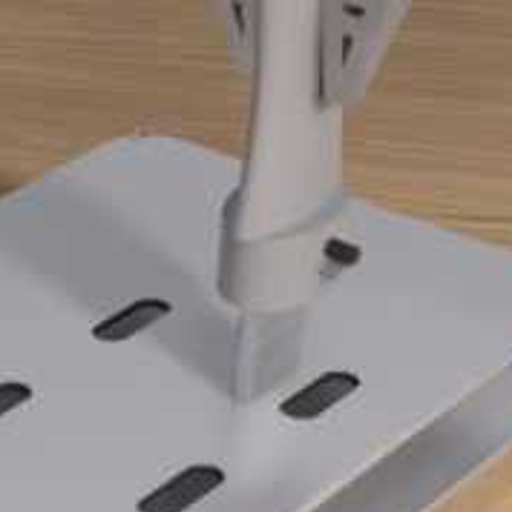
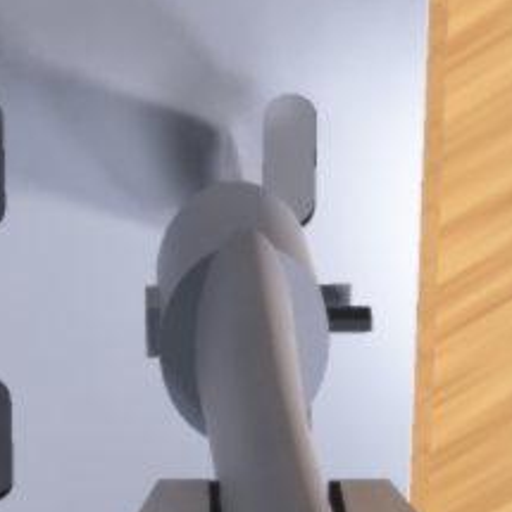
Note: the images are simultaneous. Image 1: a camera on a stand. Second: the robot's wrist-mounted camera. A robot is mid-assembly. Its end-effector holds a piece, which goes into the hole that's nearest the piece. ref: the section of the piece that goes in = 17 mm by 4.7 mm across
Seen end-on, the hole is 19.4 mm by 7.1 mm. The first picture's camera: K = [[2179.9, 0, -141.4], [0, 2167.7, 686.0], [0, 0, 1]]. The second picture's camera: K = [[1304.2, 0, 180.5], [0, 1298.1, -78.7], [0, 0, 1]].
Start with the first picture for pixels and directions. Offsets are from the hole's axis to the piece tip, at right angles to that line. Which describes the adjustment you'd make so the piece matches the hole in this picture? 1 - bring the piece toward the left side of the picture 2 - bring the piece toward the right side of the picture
2

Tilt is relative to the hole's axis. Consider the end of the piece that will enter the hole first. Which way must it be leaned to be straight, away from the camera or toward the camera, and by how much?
Toward the camera, 4.9°

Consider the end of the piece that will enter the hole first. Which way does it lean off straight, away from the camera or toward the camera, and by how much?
Away from the camera, 4.9°

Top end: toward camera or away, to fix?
away

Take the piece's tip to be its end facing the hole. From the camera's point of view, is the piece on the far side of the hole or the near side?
The far side

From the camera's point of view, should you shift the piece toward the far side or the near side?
The near side

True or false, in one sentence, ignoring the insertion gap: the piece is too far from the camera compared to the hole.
True, it is too far from the camera.
